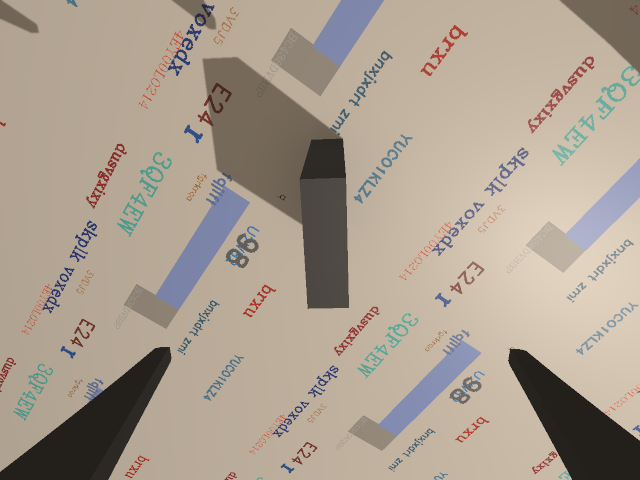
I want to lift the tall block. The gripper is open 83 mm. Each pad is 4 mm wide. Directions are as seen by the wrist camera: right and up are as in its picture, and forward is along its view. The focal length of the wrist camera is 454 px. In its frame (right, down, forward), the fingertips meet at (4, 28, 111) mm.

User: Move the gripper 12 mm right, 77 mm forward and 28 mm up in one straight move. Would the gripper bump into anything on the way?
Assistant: No

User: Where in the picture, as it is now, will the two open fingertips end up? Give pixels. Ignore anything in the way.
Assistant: (260, 240) and (460, 239)

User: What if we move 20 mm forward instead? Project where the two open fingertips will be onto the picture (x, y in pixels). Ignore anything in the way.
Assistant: (192, 335) and (480, 337)
